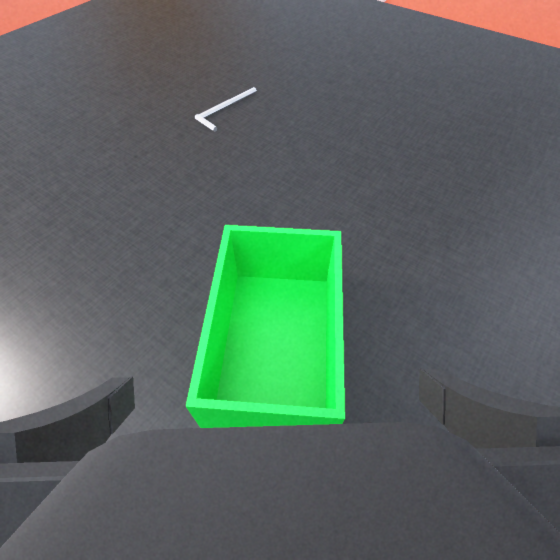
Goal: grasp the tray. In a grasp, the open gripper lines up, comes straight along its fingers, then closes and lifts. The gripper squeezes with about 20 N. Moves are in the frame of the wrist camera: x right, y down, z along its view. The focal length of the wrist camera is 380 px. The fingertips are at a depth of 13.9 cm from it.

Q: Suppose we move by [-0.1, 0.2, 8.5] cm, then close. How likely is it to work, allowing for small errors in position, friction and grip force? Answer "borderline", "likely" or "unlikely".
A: likely

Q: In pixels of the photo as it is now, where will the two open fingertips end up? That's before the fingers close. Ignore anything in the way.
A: [187, 352] and [364, 347]

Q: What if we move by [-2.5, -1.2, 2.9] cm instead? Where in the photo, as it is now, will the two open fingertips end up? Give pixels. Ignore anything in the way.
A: [102, 345] and [337, 338]

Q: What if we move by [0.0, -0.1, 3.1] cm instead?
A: [160, 369] and [393, 362]

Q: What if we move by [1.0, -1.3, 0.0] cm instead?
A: [162, 356] and [446, 348]

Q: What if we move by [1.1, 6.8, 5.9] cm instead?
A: [199, 489] and [398, 483]

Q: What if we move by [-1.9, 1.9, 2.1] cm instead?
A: [108, 423] and [356, 415]

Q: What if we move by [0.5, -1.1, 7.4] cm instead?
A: [194, 332] and [380, 327]

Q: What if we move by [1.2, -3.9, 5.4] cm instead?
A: [198, 283] and [403, 278]
